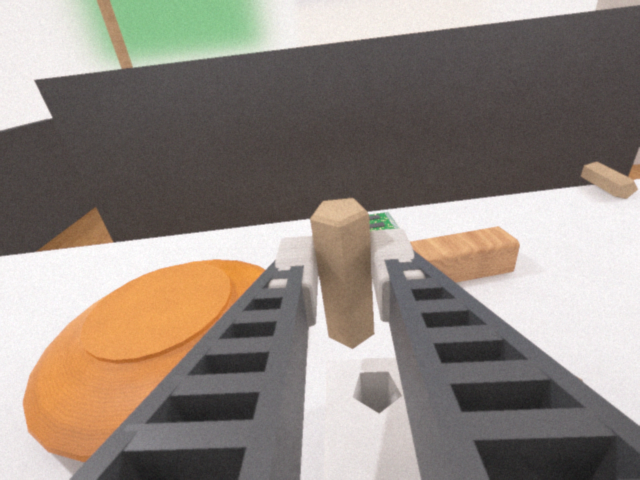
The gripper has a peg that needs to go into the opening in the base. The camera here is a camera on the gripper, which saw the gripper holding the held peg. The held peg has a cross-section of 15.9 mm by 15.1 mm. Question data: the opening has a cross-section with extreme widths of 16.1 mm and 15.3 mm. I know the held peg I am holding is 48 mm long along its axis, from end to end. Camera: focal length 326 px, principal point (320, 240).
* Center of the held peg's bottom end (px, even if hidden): (351, 332)
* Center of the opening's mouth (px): (376, 389)
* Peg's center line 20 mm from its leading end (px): (346, 288)
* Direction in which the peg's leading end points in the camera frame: [0.12, 0.84, 0.53]
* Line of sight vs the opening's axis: 35 degrees
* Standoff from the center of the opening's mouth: 13.1 mm
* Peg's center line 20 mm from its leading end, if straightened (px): (347, 286)
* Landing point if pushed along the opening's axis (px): (353, 357)
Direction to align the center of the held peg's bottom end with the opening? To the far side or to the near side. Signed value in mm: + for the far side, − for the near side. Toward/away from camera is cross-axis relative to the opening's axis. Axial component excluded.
-13.1
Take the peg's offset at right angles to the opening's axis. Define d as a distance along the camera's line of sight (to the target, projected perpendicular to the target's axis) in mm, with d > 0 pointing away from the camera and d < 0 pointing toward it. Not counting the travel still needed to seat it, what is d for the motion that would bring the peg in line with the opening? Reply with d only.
-13.1
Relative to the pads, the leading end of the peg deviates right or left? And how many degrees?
Right, 1 degree
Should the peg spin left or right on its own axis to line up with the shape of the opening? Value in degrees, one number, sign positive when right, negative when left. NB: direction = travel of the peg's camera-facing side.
-1
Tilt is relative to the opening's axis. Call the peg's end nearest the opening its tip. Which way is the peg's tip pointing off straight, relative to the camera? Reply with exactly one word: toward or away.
away
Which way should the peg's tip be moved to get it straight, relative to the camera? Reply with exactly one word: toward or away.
toward
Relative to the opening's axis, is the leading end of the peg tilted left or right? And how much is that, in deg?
Right, 1 degree
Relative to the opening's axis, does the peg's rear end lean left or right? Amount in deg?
Left, 1 degree
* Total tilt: 2 degrees
